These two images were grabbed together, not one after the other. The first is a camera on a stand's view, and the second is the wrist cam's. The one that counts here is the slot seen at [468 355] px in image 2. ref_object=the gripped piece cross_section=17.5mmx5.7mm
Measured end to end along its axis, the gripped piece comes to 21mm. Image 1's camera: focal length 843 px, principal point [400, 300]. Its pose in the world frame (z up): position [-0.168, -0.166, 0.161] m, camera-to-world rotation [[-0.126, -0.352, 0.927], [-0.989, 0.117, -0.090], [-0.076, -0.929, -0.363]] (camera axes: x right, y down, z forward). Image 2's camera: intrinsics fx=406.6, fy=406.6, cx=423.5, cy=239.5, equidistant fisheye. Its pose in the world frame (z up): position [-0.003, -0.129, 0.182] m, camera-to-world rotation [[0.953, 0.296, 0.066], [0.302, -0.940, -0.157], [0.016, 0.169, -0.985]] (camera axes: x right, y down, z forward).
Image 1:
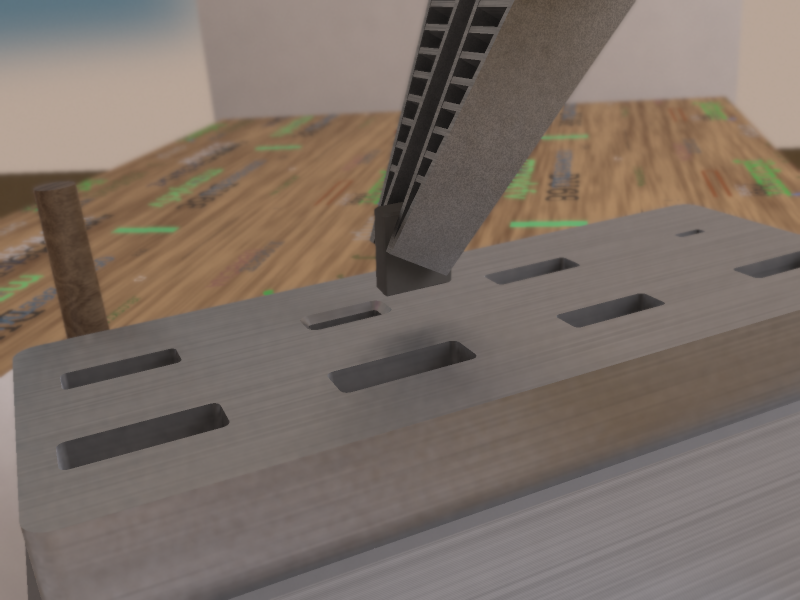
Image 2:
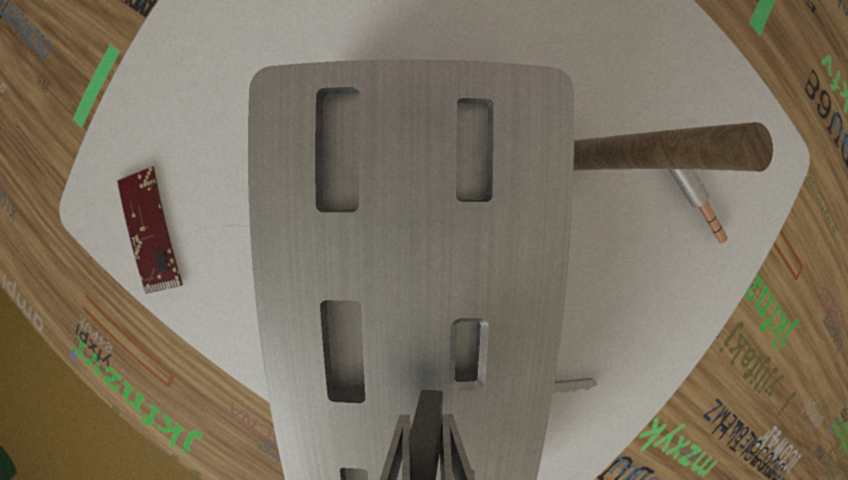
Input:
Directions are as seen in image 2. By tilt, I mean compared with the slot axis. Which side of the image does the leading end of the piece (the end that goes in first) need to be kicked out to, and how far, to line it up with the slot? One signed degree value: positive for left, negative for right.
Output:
8°

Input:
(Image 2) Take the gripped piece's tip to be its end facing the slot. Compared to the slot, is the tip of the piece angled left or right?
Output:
Right.

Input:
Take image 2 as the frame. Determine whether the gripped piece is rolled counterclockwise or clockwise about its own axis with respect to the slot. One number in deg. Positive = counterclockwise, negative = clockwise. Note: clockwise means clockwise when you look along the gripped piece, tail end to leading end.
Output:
0

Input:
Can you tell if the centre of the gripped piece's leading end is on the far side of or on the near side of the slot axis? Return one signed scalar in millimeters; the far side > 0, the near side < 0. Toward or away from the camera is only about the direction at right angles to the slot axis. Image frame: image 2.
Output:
13

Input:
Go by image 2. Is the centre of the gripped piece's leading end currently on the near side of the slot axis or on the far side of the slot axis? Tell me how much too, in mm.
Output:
Far side, 13 mm

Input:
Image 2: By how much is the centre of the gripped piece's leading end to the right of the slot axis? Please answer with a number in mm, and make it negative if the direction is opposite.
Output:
-12

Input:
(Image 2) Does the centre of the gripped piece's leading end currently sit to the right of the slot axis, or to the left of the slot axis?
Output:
Left
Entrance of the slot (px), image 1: [346, 314]
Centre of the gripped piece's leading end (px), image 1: [414, 285]
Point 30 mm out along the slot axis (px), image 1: [333, 195]
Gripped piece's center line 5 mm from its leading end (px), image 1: [414, 266]
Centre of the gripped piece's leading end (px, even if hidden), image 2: [431, 416]
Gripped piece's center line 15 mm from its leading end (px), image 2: [424, 451]
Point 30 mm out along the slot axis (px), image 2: [485, 419]
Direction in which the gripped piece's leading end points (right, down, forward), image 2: [0.12, -0.17, 0.98]
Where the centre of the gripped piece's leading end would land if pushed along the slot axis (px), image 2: [430, 401]
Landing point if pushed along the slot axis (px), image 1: [416, 314]
